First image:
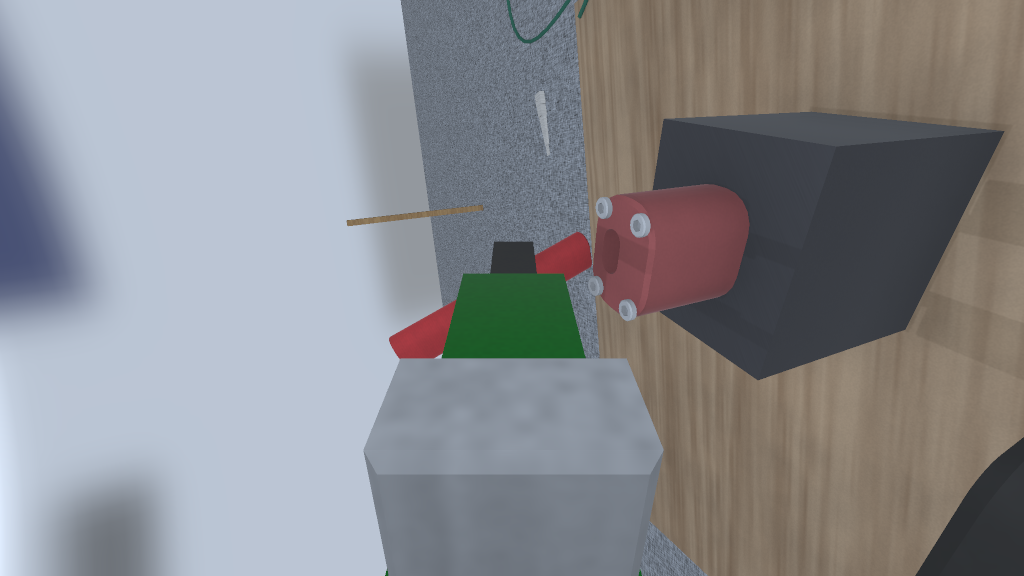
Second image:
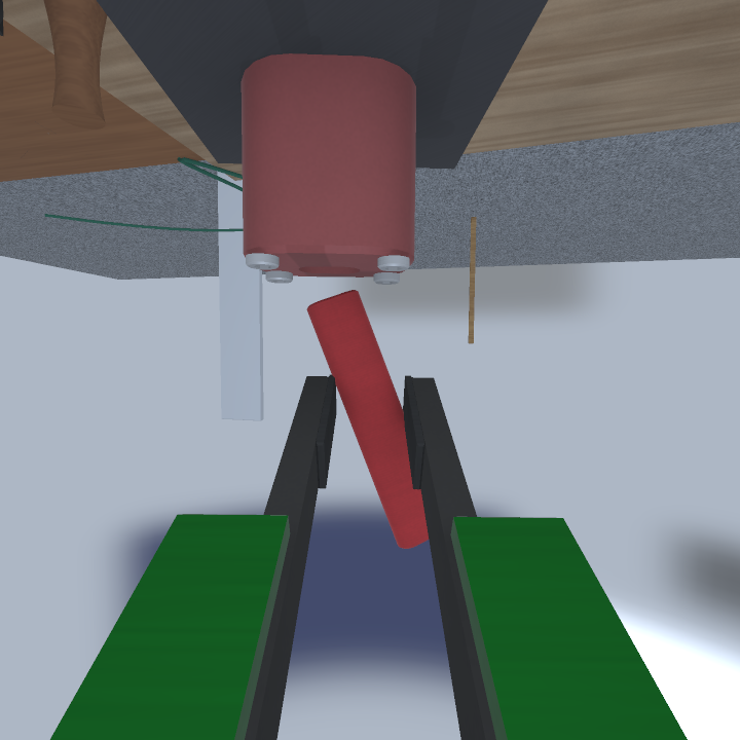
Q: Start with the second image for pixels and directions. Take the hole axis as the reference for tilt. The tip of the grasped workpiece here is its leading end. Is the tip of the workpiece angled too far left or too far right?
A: Too far left

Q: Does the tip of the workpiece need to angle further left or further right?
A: Further right

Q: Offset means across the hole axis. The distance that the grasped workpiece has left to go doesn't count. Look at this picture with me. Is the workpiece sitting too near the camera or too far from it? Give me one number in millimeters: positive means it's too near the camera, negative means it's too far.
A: -5.7 mm

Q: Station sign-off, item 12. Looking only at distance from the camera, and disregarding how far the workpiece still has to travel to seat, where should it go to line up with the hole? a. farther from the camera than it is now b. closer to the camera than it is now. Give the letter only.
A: b
